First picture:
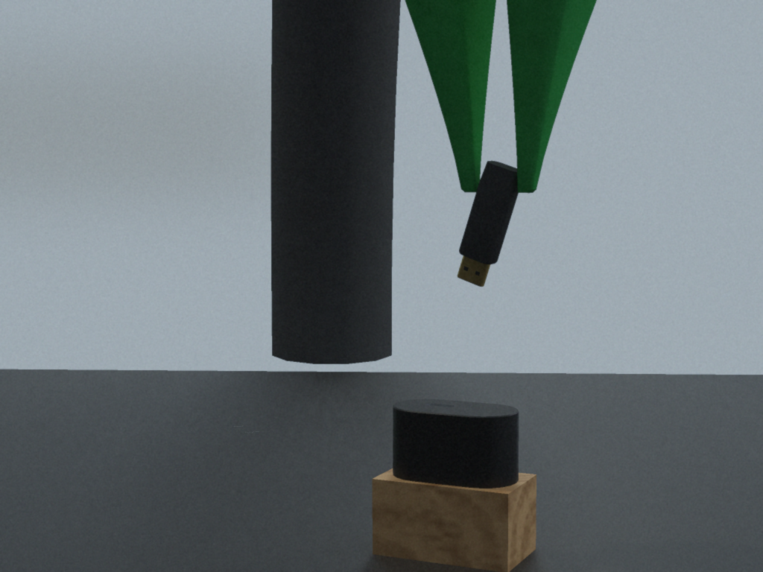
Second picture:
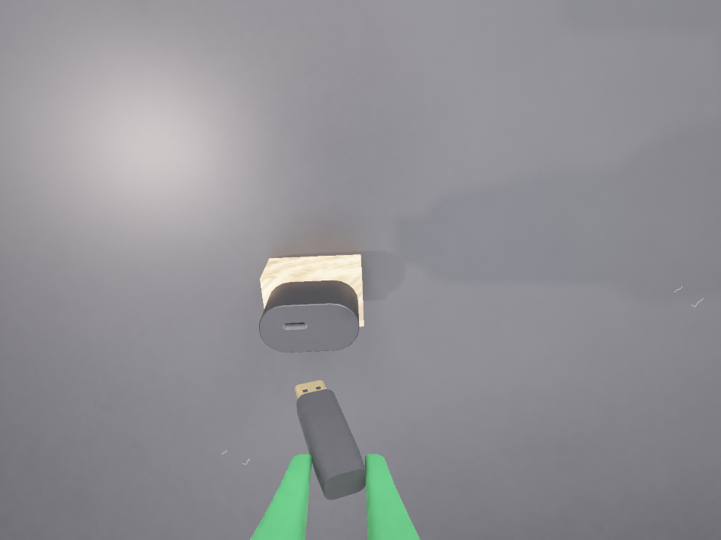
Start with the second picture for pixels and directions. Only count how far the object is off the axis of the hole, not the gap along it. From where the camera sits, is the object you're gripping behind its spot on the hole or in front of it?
In front
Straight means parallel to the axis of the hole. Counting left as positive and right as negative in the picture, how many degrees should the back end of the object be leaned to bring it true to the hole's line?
18°
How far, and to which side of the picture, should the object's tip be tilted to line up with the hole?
18° to the right
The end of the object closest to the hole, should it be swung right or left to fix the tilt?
It should be swung right.
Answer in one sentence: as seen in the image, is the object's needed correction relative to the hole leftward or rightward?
Its needed correction is leftward.
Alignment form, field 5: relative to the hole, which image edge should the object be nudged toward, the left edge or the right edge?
Left edge
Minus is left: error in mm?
7.6 mm
